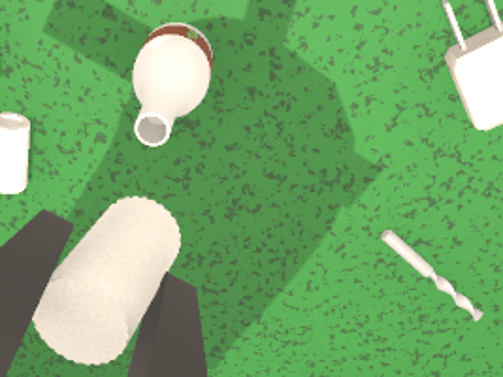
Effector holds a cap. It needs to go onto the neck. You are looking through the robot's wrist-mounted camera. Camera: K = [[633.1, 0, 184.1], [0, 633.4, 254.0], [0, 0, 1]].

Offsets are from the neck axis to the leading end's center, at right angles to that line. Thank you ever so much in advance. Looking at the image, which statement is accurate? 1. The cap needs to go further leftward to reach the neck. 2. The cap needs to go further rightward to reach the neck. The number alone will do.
1
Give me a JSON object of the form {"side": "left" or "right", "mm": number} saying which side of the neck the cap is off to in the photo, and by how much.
{"side": "right", "mm": 5}
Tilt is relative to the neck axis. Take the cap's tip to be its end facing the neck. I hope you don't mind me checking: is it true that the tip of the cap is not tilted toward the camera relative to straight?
Yes
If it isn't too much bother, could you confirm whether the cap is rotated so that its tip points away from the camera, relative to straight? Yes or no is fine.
Yes
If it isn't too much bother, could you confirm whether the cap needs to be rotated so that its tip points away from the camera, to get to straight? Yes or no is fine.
No
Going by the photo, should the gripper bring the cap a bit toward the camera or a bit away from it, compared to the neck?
A bit away from the camera, 15 mm.
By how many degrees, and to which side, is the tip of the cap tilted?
10° to the right
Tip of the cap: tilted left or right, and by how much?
Right by 10°
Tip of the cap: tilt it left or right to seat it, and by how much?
Left by 10°
